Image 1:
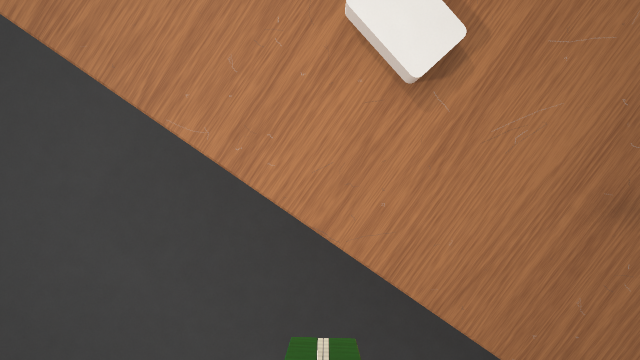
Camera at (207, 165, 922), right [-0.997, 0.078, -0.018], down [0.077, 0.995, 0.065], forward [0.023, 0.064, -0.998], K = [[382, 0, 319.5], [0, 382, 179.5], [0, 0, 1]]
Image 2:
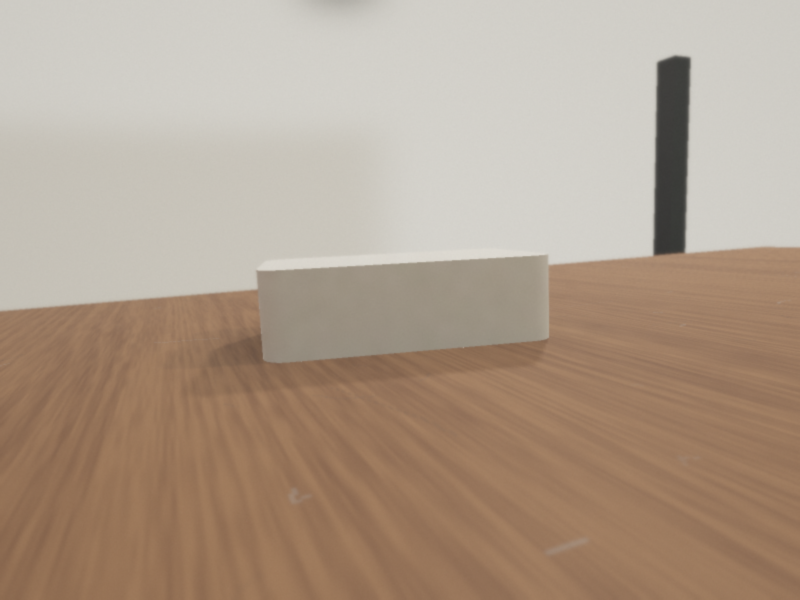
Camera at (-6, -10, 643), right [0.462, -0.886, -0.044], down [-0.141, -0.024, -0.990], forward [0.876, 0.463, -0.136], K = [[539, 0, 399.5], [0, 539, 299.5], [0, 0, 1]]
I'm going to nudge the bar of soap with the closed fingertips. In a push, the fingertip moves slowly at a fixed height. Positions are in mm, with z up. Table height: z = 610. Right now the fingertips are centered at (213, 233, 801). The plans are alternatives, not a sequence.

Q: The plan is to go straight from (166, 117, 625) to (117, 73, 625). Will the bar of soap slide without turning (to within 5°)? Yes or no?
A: No

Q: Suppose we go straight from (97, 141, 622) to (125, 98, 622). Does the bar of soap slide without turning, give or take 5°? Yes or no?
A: Yes

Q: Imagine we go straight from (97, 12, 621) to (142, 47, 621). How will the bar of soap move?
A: It slides, and turns counterclockwise by about 25° (seen from above).

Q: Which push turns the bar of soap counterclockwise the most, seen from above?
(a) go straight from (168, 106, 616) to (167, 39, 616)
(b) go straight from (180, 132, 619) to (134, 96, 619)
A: (b)

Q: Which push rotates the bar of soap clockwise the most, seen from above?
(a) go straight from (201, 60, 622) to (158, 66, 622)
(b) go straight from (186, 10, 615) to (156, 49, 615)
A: (a)

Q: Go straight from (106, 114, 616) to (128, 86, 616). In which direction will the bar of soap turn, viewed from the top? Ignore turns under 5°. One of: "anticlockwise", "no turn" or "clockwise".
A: no turn

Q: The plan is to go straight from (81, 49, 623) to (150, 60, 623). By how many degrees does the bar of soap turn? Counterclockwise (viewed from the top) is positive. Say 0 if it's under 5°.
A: 20

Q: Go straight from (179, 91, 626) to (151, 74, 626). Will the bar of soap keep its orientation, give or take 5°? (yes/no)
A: yes
